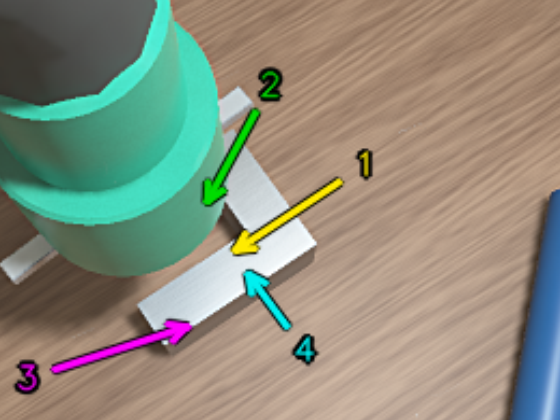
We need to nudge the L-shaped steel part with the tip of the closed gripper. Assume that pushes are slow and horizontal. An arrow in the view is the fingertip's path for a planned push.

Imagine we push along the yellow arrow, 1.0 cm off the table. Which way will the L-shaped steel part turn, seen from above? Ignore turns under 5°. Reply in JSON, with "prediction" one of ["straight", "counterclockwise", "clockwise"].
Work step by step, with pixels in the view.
The push goes from (339, 182) to (235, 250).
In the view, it goes mostly left.
The center of mass is at (233, 249).
The push's line passes through the center of mass.
Pushing left, through the center of mass, slides it with almost no turn.
Answer: {"prediction": "straight"}
